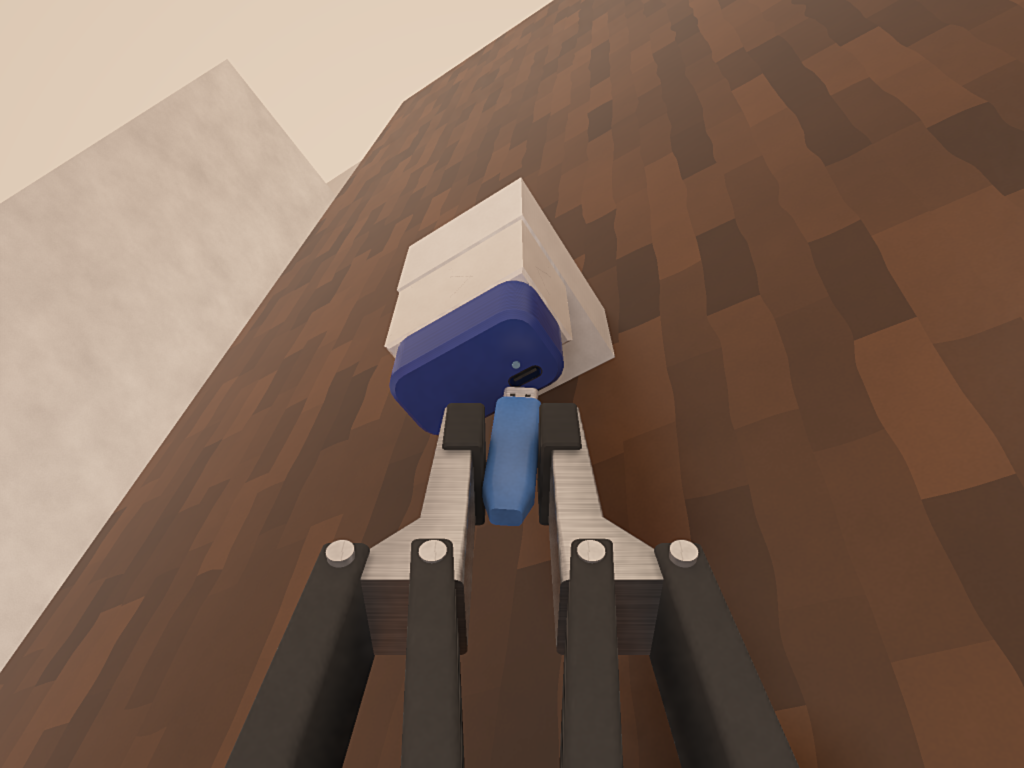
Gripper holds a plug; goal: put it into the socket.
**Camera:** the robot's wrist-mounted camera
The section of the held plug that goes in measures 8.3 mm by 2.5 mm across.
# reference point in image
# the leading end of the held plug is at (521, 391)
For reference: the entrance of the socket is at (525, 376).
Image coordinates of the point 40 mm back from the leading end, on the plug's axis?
(506, 512)
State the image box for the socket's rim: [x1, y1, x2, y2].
[509, 366, 540, 386]
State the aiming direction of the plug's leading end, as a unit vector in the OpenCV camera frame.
[0.09, -0.60, 0.80]
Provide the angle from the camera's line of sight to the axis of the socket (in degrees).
34°
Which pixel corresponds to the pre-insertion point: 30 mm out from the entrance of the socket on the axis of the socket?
(527, 452)
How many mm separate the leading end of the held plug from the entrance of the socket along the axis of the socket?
9.4 mm
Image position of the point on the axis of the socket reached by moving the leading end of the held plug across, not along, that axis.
(525, 397)
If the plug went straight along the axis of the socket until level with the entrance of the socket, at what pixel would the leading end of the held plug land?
(520, 369)
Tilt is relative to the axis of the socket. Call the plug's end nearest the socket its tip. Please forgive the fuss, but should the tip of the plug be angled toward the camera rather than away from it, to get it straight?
No
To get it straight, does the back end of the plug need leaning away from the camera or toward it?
Toward the camera
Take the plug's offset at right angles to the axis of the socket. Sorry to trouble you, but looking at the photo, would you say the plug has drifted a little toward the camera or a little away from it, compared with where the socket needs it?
toward
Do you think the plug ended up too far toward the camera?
Yes
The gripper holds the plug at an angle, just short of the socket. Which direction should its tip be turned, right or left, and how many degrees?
Left, 5 degrees
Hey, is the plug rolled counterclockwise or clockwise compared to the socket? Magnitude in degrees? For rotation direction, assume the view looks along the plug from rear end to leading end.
clockwise, 32°
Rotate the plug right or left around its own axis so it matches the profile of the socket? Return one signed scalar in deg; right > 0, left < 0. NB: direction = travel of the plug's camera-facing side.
-32
